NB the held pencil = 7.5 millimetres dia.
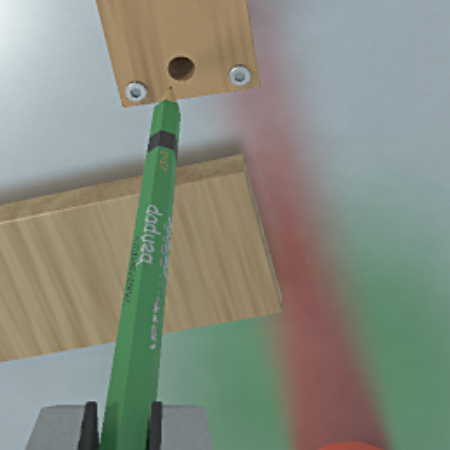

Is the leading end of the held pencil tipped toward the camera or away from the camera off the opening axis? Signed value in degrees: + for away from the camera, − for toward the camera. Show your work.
If it were straight, the held pencil would be seen about 28° from end-on
It's seen about 32° from end-on
Its back end leans 32 - 28 = 4° away from the camera, so its leading end points toward the camera
=> -4
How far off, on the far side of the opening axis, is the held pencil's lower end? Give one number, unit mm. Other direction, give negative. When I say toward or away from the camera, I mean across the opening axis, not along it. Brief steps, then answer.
Leading end at [170, 87], opening at [181, 68]
Gap along the axis ≈ 6.0 mm
Pushed straight in, it lands at [171, 77]
Its miss has a component of 9.3 px away from the camera
Scale that way ≈ 3.07 px/mm
Offset = 9.3 / 3.07 = 3.0 mm
=> 3.0
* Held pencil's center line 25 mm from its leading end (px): [163, 141]
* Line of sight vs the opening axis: 27°
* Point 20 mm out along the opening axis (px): [179, 103]
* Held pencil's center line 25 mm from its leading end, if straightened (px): [166, 136]
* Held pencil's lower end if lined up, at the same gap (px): [180, 78]
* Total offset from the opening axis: 4.1 mm
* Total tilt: 3°
